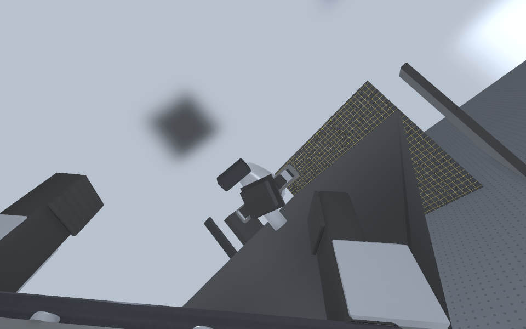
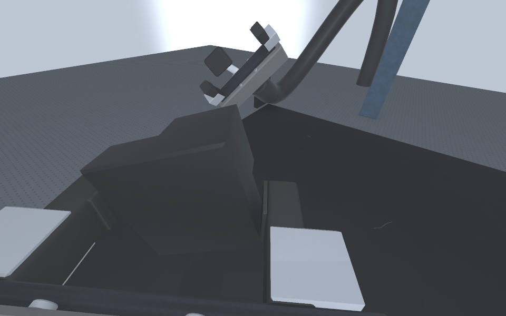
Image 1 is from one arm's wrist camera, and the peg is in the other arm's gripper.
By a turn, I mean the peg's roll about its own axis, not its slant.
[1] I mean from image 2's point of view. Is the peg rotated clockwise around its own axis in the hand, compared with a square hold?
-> no

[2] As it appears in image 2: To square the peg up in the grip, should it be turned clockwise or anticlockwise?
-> clockwise

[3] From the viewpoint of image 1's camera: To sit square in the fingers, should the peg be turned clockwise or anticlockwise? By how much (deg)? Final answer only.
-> 17° anticlockwise
